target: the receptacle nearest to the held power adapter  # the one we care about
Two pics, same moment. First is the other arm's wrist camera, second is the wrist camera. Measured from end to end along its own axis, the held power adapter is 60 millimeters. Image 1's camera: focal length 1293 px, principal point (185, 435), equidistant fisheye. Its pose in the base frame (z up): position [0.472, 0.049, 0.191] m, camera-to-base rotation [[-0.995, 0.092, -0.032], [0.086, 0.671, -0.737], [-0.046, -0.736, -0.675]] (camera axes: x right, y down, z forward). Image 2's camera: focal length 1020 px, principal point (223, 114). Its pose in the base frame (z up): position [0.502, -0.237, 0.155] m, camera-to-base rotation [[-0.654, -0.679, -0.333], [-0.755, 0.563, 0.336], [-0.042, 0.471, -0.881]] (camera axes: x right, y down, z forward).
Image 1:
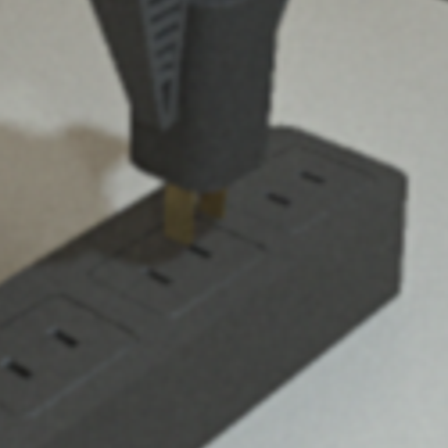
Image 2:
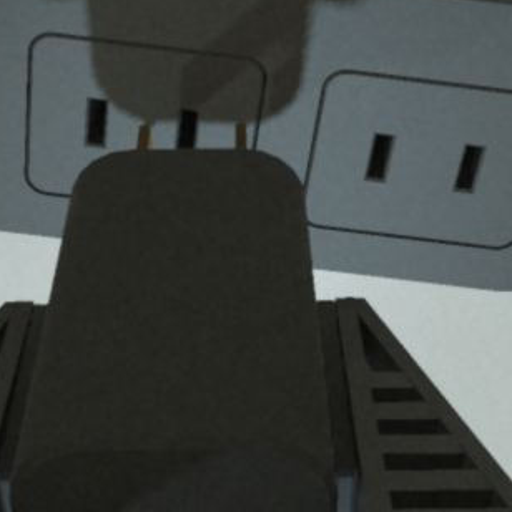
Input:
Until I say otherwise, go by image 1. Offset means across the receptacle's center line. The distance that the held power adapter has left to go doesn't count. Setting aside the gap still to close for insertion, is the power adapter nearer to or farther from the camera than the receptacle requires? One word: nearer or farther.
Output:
farther

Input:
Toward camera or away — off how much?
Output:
6.3 mm away from the camera.

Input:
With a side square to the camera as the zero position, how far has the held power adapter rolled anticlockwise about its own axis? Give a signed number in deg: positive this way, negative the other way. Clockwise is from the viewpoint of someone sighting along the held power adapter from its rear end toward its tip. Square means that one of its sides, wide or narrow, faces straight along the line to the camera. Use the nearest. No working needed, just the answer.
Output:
-33

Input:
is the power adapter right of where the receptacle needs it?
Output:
yes

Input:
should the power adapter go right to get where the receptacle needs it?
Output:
no

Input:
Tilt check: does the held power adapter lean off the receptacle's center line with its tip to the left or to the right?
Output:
left

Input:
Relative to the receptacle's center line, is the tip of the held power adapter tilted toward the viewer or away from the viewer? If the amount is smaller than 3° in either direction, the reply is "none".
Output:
none

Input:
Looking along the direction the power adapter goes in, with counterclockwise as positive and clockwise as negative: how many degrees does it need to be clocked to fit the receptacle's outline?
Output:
-8°

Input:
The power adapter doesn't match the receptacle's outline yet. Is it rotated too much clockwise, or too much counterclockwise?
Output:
It's rotated too much counterclockwise.

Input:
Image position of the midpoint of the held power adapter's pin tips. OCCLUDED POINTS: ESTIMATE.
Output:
(195, 227)

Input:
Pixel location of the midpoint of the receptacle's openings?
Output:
(177, 262)

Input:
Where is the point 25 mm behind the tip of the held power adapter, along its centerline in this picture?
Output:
(200, 127)

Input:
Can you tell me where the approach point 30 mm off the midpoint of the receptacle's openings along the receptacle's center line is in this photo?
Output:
(170, 141)

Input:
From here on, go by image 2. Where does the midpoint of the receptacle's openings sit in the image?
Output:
(141, 128)

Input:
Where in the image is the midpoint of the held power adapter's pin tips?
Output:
(193, 142)

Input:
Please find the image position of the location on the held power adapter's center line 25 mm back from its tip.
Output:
(187, 265)

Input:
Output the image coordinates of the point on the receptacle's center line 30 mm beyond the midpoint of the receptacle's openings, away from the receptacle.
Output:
(112, 256)

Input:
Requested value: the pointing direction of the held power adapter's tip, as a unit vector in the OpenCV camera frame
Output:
[0.00, -0.54, 0.84]

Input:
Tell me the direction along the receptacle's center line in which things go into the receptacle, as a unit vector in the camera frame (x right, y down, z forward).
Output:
[0.04, -0.47, 0.88]

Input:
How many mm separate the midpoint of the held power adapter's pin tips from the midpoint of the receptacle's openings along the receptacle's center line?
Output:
4.6 mm

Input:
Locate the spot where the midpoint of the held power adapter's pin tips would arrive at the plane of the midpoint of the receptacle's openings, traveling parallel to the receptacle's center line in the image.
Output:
(195, 126)

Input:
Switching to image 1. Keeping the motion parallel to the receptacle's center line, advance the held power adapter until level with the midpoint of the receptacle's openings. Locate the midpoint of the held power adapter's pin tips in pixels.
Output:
(196, 244)
